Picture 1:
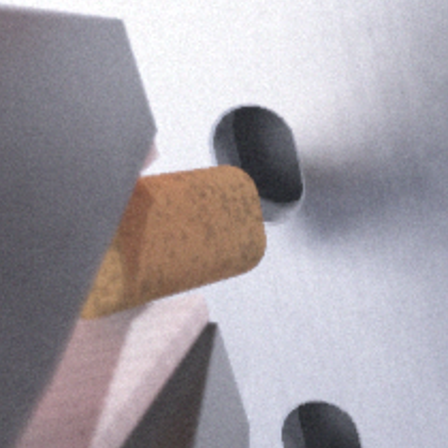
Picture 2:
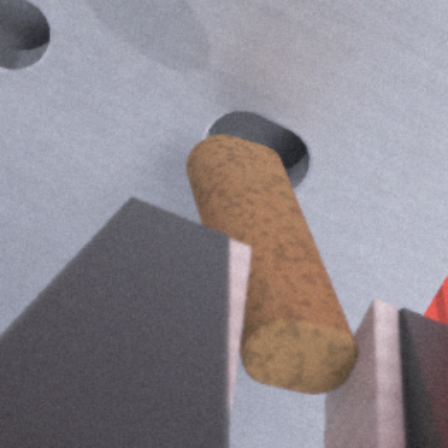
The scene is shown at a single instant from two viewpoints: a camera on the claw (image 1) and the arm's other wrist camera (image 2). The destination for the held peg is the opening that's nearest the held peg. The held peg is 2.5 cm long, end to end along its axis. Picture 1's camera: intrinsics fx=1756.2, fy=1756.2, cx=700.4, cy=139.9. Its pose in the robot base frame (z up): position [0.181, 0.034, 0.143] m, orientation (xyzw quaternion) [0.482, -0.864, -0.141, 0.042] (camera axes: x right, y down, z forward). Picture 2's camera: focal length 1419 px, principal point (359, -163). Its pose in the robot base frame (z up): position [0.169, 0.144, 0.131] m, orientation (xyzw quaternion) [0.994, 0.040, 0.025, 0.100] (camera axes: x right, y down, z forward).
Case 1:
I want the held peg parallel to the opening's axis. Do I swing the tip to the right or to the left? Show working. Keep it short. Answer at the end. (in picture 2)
Tip at (234, 166)
20 mm back along its center line: (286, 314)
If it were straight, that would be at (221, 289)
The difference has a component of 67.5 px to the right
At about 14.39 px/mm, that's 67.5 / 14.39 = 4.7 mm
Its back end leans asin(4.7 / 20) = 14° that way, so its tip points to the left
So: right
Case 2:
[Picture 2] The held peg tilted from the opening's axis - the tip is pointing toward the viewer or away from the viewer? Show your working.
Tip at (234, 166)
20 mm back along its center line: (286, 314)
If it were straight, that would be at (221, 289)
The difference has a component of 25.4 px away from the viewer
At about 13.15 px/mm, that's 25.4 / 13.15 = 1.9 mm
Its back end leans asin(1.9 / 20) = 5° that way, so its tip points toward the viewer
So: toward
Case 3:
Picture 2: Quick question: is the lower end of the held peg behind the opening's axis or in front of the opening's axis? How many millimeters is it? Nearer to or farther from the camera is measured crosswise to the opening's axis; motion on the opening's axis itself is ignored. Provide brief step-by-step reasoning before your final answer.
Picture 2: tip at (234, 166), opening at (257, 154)
Picture 1: tip at (230, 220), opening at (256, 165)
Let g be the gap along the axis, d the offset away from picture 2's camera, and s the offset to the right in picture 2
s ≈ -1.9 mm
In picture 2 it looks 1.0 mm out along the axis: 0.41 g + 0.91 d + 0.02 s = 1.0
In picture 1 it looks 4.3 mm out along the axis: 0.42 g - 0.89 d - 0.19 s = 4.3
Solving: g = 6.0 mm, d = -1.6 mm
So: 1.6 mm in front
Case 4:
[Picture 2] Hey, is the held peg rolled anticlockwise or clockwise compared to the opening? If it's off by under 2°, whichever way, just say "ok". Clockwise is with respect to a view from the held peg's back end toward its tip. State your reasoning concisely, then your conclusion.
Across its tip, its midline runs from (188, 153) to (278, 178)
Matched to the opening, that would run from (190, 150) to (277, 181)
So it's rolled about 4° anticlockwise
So: anticlockwise
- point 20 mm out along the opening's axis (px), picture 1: (166, 254)
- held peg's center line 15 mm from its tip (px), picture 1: (147, 238)
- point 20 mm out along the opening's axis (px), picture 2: (249, 269)
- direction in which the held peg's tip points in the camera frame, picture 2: [-0.26, -0.31, 0.91]
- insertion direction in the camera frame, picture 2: [-0.04, -0.20, 0.98]
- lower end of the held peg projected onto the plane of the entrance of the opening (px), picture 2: (237, 136)
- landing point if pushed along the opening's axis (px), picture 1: (254, 195)
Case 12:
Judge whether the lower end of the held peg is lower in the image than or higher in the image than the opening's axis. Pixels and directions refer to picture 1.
lower
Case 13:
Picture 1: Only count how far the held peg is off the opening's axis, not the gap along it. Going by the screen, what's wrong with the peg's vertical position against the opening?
It's low
